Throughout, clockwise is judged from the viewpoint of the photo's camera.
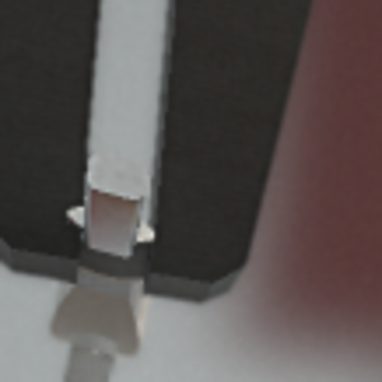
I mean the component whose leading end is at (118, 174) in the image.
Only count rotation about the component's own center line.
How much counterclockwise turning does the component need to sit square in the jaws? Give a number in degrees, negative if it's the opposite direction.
5
